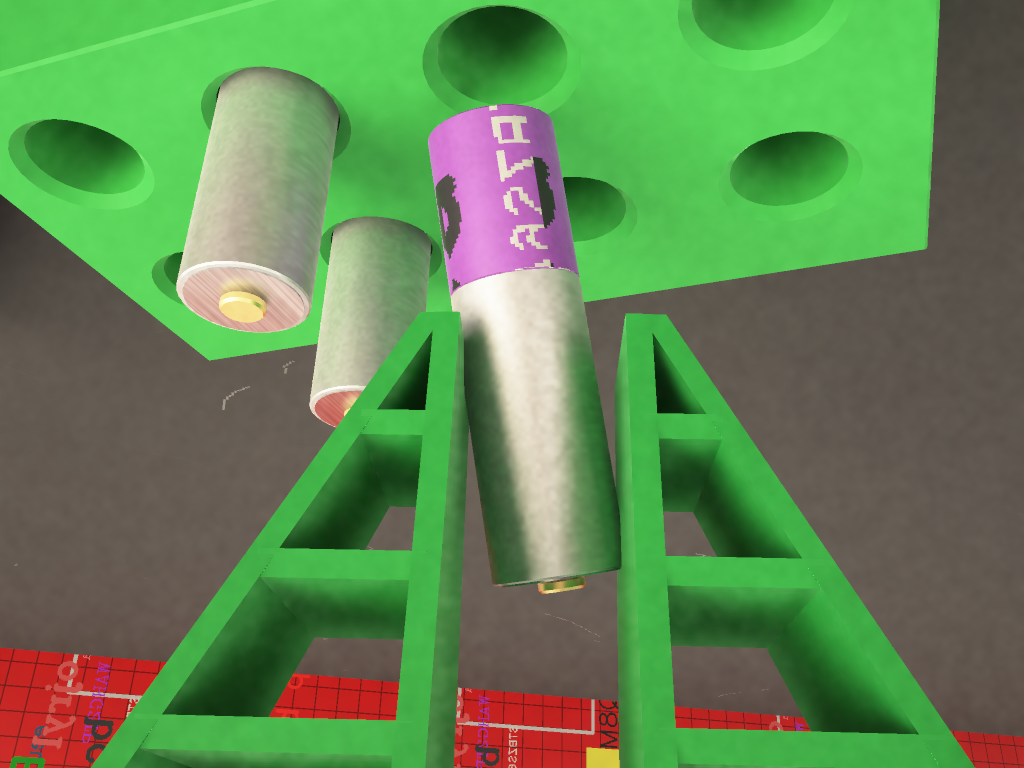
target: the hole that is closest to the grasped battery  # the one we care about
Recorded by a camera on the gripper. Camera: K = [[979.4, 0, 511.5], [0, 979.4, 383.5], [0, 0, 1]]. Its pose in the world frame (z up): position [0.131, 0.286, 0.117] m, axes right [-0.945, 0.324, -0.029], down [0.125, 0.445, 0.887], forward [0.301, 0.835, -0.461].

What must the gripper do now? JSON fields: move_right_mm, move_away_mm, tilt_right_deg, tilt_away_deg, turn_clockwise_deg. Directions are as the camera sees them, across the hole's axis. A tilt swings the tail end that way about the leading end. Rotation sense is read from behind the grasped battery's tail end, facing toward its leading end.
{"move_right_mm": 0.9, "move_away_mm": -4.3, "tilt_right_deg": -11, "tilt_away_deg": -17, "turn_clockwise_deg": 0}
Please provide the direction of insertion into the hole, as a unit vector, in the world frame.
[0.00, 0.00, -1.00]
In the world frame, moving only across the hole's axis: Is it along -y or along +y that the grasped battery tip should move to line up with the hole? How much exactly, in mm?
3.6 mm -y
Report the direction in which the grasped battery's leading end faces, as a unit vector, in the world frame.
[0.07, -0.34, -0.94]
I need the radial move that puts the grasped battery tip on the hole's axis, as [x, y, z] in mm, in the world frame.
[-2.5, -3.6, 0.0]
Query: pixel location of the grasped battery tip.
(490, 131)
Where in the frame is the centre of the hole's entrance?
(501, 68)
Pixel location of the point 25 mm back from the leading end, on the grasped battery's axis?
(524, 345)
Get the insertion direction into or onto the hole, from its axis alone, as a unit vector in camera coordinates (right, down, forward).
[0.03, -0.89, 0.46]
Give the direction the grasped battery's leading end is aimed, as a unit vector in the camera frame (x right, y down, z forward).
[-0.15, -0.97, 0.17]
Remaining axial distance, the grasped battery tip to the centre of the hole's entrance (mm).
5.4 mm
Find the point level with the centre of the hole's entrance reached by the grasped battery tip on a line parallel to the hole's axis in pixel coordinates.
(492, 95)
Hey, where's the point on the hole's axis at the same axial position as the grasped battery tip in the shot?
(500, 105)
